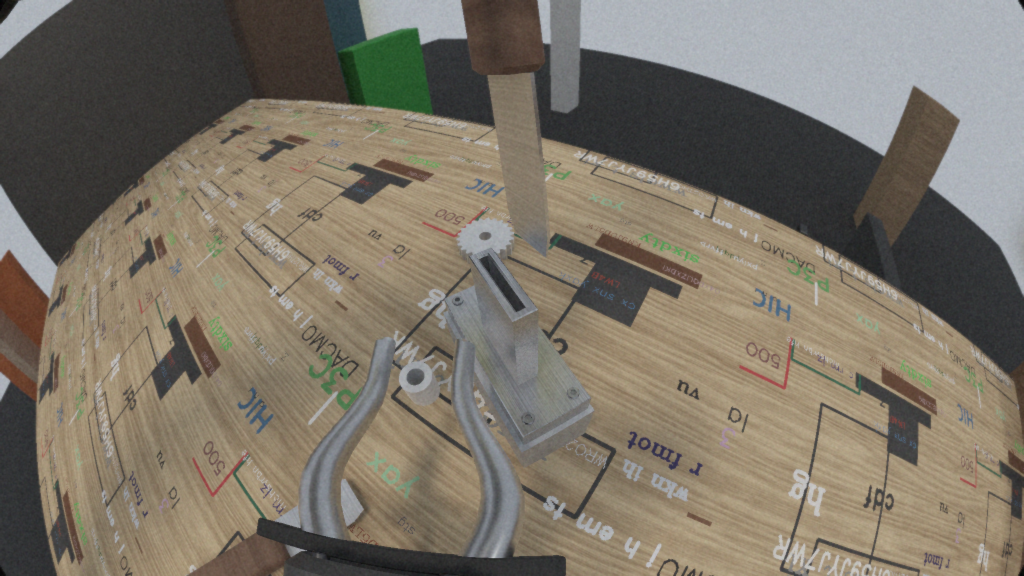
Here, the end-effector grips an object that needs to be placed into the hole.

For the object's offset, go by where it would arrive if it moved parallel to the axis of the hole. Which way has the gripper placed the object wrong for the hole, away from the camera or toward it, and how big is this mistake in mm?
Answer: Away from the camera, 4.8 mm.

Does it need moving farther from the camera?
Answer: No.

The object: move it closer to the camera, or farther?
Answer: Closer

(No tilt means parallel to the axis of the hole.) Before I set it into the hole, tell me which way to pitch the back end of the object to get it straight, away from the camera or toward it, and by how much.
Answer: Toward the camera by 12°

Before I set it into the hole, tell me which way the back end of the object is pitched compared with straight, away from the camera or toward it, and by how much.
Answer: Away from the camera by 12°

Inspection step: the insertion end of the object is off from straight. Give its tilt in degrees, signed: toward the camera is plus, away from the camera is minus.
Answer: 12°

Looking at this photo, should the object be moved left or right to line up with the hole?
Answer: It should be moved left.

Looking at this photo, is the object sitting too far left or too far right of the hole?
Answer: It's sitting too far right.

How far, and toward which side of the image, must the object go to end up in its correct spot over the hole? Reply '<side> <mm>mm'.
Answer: left 10.2mm

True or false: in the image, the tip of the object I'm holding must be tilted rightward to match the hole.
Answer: False

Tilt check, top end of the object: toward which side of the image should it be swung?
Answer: Right

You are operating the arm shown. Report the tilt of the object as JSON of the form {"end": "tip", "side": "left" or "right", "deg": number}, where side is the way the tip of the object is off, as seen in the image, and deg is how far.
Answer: {"end": "tip", "side": "right", "deg": 4}
